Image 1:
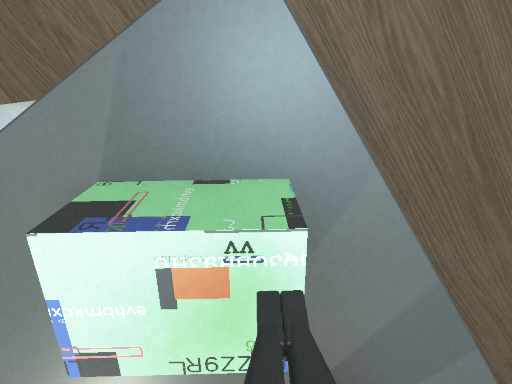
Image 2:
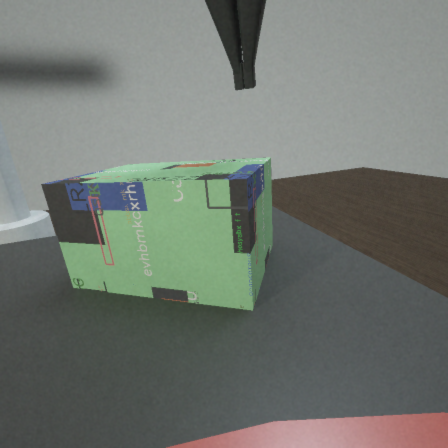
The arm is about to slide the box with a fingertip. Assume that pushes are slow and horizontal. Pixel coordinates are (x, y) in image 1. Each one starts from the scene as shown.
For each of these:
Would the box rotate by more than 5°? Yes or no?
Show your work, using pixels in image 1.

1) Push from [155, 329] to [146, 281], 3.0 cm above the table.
Center of mass: [189, 267]
Looking along the push, its line passes 3.8 cm left of the center of mass.
Pushing on the left turns it clockwise.
Answer: Yes

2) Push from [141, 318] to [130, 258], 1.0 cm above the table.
Center of mass: [189, 267]
Looking along the push, its line passes 5.6 cm left of the center of mass.
Pushing on the left turns it clockwise.
Answer: Yes

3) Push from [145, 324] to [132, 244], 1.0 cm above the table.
Center of mass: [189, 267]
Looking along the push, its line passes 5.3 cm left of the center of mass.
Pushing on the left turns it clockwise.
Answer: Yes
